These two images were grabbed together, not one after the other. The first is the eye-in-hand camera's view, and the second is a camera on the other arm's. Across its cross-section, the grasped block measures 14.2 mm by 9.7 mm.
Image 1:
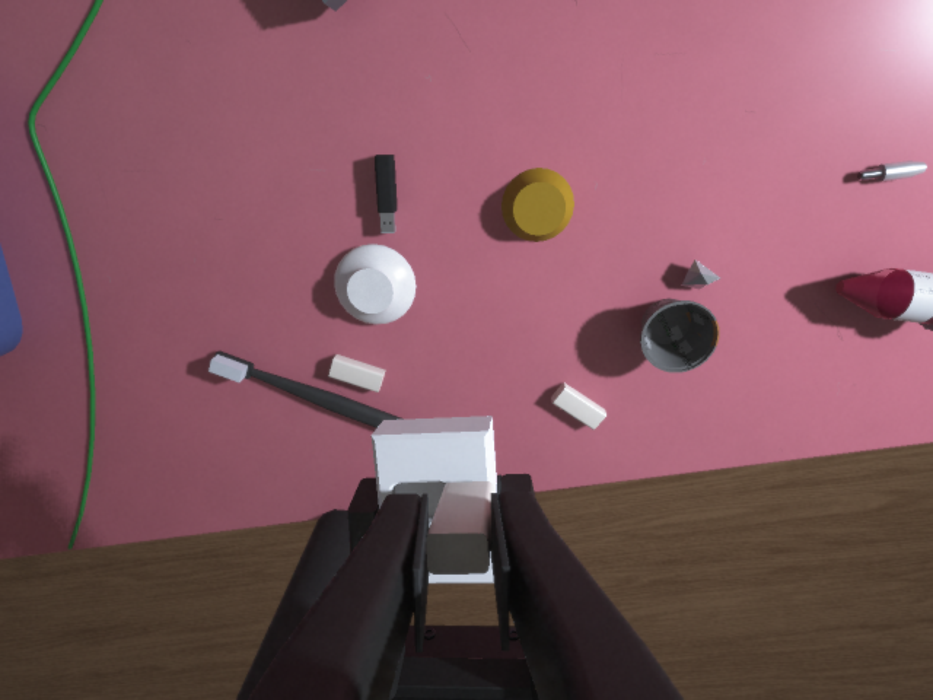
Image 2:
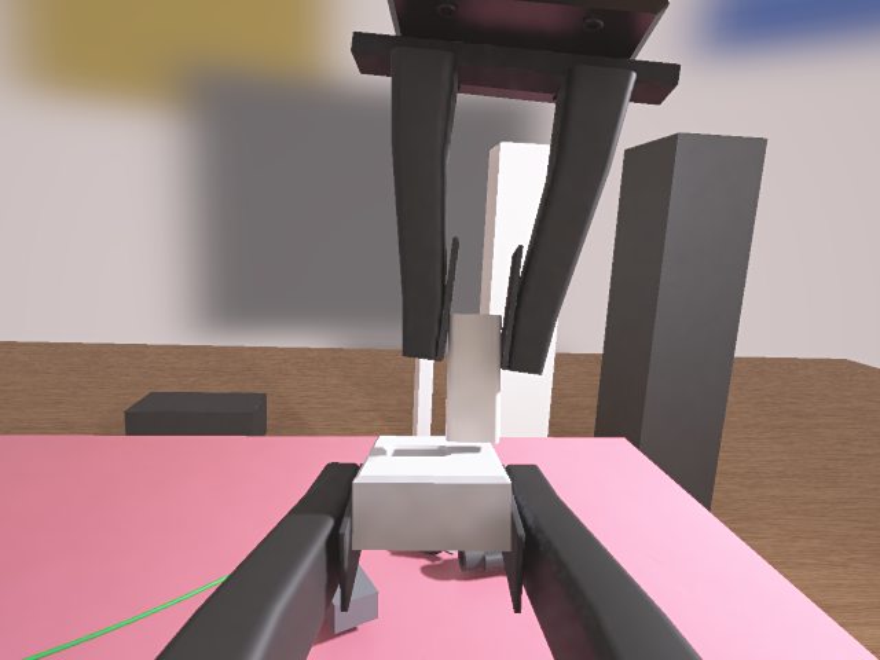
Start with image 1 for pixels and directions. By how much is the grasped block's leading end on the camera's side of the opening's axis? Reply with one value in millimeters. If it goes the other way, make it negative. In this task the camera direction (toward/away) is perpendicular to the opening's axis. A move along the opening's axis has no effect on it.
7.8
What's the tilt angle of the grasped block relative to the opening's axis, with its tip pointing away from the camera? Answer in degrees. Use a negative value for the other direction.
4
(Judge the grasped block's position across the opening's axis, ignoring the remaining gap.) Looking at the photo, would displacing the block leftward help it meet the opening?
Yes
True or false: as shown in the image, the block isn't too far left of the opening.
True
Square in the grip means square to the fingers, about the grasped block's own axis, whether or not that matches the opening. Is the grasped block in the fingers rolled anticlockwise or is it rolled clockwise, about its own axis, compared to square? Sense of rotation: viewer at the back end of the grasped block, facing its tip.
Anticlockwise
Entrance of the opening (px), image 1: (420, 504)
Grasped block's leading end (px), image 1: (469, 498)
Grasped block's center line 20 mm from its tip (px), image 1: (463, 527)
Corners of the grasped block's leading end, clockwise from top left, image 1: (443, 482), (493, 480), (495, 513), (446, 515)
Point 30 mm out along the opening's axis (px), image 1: (397, 559)
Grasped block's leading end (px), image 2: (471, 440)
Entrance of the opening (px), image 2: (416, 450)
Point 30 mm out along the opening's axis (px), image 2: (417, 338)
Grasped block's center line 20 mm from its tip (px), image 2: (473, 366)
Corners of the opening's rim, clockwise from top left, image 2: (386, 445), (447, 445), (449, 456), (382, 455)
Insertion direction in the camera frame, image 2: [-0.01, 1.00, -0.01]
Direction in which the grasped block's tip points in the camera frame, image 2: [-0.03, 1.00, -0.07]
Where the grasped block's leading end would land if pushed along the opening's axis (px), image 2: (471, 448)
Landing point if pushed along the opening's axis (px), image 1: (470, 494)
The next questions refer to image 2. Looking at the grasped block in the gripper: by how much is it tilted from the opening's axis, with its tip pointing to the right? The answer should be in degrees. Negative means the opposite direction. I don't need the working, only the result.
-1
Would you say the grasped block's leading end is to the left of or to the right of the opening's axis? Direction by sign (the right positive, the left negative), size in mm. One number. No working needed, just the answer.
14.9
